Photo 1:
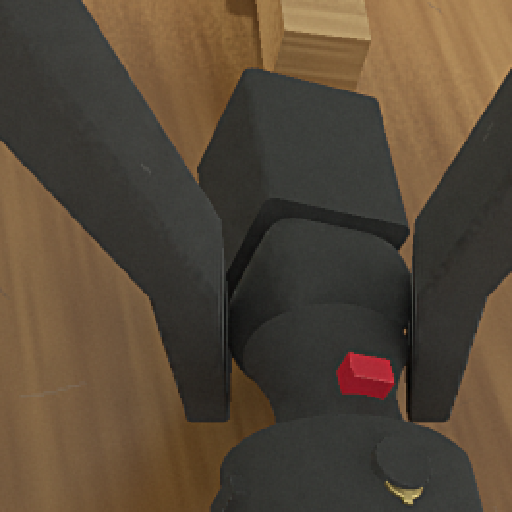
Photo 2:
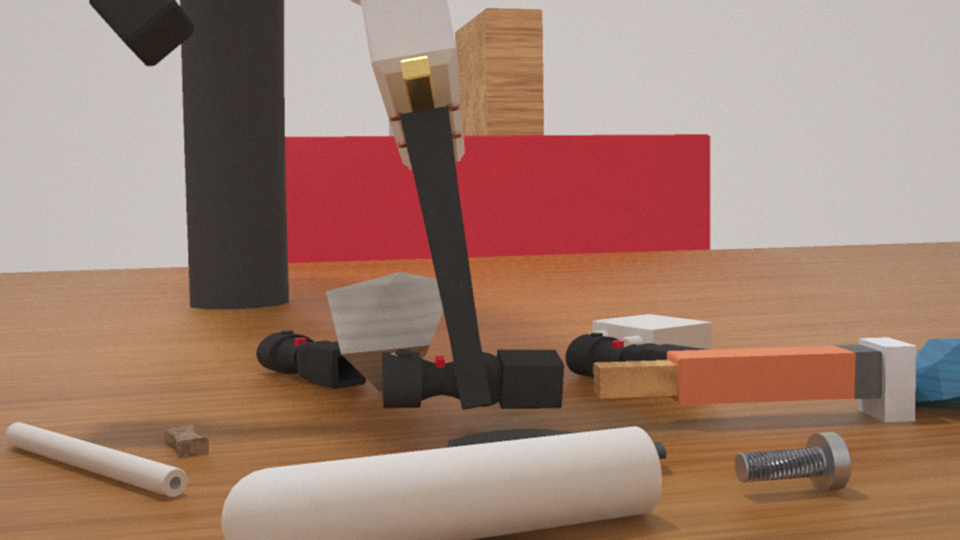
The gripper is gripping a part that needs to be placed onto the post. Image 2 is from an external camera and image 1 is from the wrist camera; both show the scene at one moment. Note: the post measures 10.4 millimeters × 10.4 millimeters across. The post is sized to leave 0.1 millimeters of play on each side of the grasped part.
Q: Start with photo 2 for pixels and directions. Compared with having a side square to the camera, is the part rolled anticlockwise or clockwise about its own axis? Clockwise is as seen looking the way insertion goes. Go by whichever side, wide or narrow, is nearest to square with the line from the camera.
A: clockwise
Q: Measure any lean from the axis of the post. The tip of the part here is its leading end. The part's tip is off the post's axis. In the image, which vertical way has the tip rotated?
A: Down
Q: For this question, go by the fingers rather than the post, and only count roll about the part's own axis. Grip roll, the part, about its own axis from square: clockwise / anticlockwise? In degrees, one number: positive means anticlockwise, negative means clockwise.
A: -23
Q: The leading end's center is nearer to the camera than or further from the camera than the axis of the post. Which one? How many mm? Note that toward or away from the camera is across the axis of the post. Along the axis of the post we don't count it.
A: 4.8 mm further
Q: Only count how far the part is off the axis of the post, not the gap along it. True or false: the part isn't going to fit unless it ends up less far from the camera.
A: True
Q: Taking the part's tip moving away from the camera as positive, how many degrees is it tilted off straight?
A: 2°
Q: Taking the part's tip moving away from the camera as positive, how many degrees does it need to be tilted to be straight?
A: -2°
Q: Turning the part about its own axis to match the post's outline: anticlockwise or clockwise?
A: anticlockwise
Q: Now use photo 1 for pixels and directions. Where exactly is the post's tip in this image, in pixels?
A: (318, 69)
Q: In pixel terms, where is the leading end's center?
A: (286, 135)
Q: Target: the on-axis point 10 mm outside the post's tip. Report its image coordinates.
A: (326, 126)
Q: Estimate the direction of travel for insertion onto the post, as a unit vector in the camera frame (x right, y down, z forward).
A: [-0.09, -0.76, 0.64]
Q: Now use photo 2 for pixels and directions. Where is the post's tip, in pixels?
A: (596, 380)
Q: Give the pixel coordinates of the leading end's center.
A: (558, 378)
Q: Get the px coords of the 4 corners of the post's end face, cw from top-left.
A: (593, 362), (599, 367), (600, 398), (593, 392)
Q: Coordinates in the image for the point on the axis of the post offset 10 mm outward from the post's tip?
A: (567, 381)
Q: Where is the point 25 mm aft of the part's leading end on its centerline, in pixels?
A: (486, 379)
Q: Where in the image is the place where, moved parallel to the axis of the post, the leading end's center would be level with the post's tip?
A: (593, 377)
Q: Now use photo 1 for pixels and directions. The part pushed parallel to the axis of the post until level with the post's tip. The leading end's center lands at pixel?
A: (278, 63)
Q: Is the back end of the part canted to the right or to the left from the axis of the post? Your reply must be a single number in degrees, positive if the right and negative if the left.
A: 2
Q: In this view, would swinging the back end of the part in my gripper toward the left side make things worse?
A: No
